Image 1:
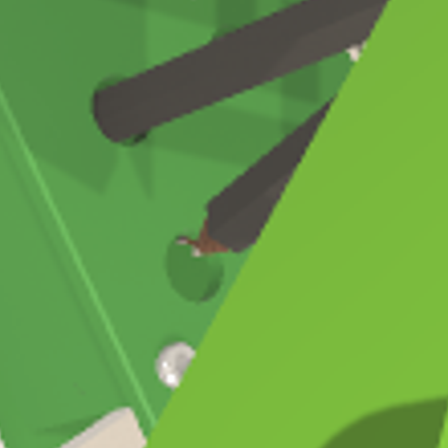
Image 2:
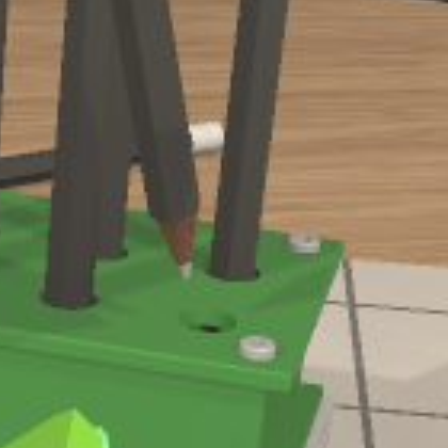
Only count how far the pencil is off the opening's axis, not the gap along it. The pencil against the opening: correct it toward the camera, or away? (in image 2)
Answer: away
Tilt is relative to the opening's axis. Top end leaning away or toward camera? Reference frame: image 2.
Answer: toward
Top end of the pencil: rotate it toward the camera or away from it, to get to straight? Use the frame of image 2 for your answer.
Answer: Away
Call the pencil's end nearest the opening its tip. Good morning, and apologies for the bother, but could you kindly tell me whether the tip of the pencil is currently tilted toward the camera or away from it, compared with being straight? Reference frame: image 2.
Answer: Away
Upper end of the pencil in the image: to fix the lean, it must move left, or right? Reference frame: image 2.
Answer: right
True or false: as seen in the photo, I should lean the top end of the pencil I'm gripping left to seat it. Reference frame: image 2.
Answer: False
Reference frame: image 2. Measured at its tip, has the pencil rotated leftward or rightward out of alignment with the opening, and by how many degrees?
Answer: Rightward, 14°
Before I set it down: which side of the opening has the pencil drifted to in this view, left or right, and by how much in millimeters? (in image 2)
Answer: Left, 3.3 millimeters
